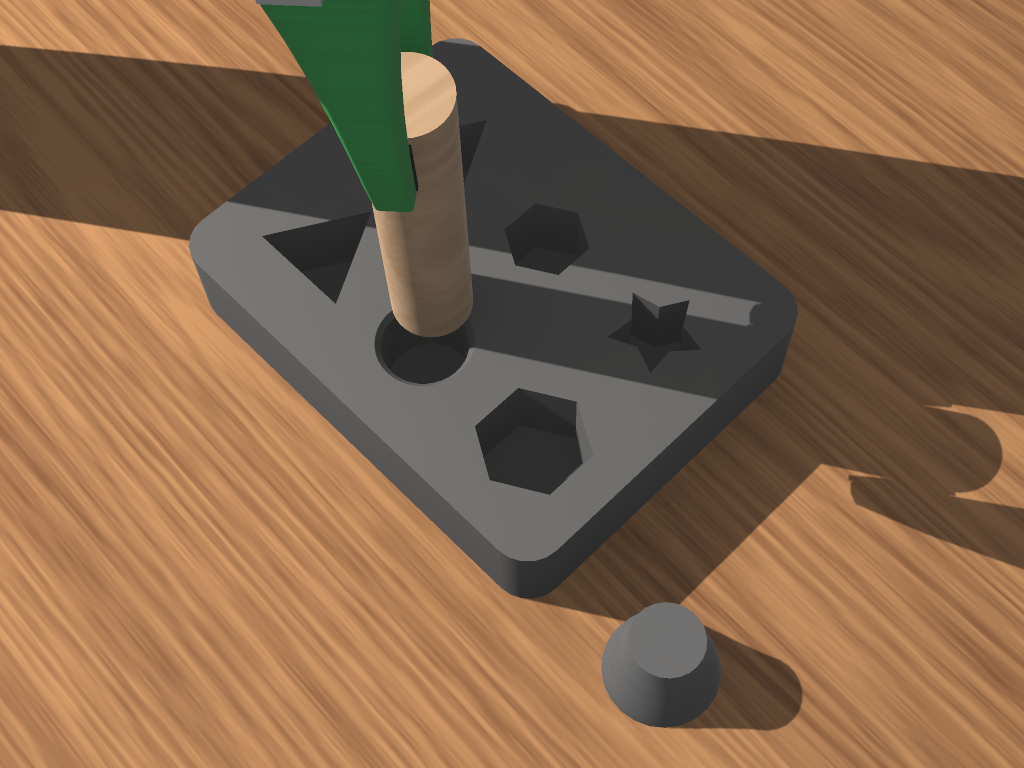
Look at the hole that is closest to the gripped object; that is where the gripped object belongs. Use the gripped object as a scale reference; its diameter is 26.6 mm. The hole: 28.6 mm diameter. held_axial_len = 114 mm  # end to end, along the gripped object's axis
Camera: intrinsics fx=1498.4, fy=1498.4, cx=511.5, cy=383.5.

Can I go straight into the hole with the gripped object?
Not yet. Swing the gripped object's top 4 degrees further from the camera, pivoting on its tip. Shift the gripped object 0.0043 m to the left and 0.0143 m nearer to the camera. Then slide it straight in.
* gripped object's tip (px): (432,300)
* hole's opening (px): (424,341)
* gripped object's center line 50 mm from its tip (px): (421,221)
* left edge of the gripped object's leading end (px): (391,305)
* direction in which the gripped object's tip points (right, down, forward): [0.01, 0.41, 0.91]
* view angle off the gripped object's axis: 28 degrees
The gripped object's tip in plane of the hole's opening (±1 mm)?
yes
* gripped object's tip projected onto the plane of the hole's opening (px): (432,301)
